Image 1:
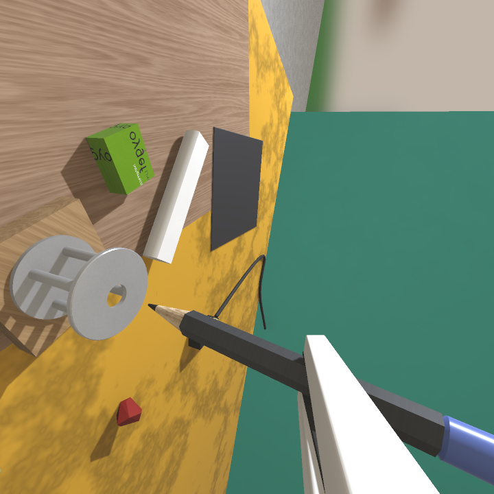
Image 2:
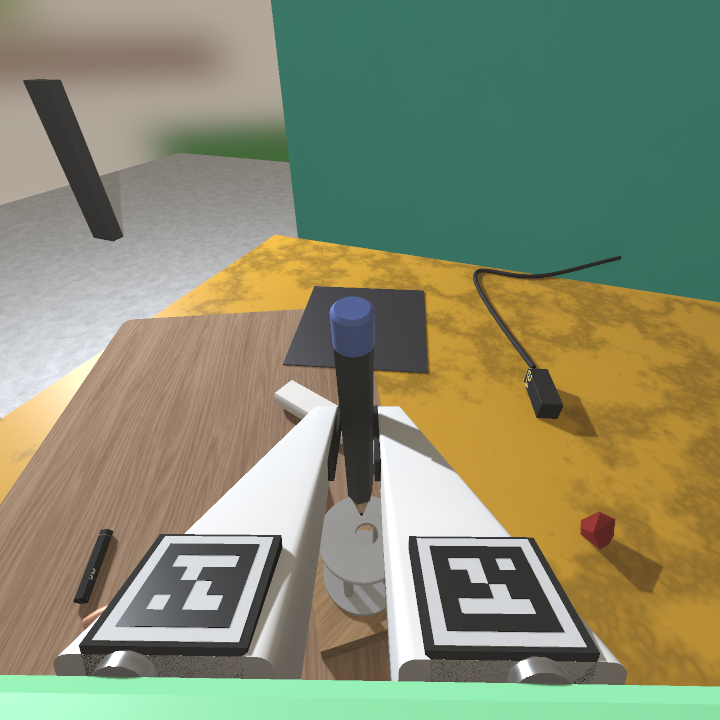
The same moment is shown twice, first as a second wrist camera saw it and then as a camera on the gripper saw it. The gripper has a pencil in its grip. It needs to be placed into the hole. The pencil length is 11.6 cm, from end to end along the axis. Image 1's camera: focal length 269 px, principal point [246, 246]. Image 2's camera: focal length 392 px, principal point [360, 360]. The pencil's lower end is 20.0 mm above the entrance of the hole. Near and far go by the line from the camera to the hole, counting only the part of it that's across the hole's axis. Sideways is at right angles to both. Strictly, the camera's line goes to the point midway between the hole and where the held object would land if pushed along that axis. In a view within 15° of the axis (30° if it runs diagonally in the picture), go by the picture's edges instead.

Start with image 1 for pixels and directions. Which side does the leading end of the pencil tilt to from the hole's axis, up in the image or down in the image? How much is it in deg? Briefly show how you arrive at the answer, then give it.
Leading end at [148, 304]
50 mm back along its center line: [249, 349]
If it were straight, that would be at [257, 337]
The difference has a component of 13.6 px down in the image
At about 2.98 px/mm, that's 13.6 / 2.98 = 4.6 mm
Its rear end leans asin(4.6 / 50) = 5° that way, so its leading end points up in the image
Final answer: up, 5°
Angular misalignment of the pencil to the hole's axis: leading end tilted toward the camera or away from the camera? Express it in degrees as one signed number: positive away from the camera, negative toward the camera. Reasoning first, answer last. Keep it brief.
If it were straight, the pencil would be seen about 54° from end-on
It's seen about 47° from end-on
Its rear end leans 54 - 47 = 7° toward the camera, so its leading end points away from the camera
Final answer: +7
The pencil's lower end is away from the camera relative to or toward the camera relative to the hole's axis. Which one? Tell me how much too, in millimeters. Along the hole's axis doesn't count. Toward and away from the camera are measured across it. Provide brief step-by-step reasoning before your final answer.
Image 1: leading end at [148, 304], hole at [117, 296]
Image 2: leading end at [361, 514], hole at [366, 533]
Let g be the gap along the axis, d the offset away from image 1's camera, and s the offset downward in image 1
s ≈ -0.5 mm
In image 1 it looks 13.0 mm out along the axis: 0.74 g + 0.67 d = 13.0
In image 2 it looks -2.2 mm across the axis (right is positive): 0.68 d + 0.73 s = -2.2
Solving: g = 20.0 mm, d = -2.7 mm
Final answer: toward, 2.7 mm
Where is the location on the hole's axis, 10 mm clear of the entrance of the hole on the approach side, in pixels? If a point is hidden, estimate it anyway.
[134, 301]
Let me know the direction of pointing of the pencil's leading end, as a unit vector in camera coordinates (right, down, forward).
[-0.86, -0.21, 0.46]
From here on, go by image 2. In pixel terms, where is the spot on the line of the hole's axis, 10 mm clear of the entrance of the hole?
[366, 522]
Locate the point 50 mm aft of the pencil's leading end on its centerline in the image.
[358, 457]
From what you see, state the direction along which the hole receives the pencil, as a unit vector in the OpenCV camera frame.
[0.01, 0.78, 0.63]
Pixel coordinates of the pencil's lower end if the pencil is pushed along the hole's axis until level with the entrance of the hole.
[361, 537]
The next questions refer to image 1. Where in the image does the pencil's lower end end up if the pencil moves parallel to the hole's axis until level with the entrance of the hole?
[113, 293]
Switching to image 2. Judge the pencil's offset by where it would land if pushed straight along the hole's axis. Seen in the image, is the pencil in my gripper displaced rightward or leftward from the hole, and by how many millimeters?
Leftward, 2.2 mm
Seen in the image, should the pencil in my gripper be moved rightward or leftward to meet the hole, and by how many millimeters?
Rightward, 2.2 mm
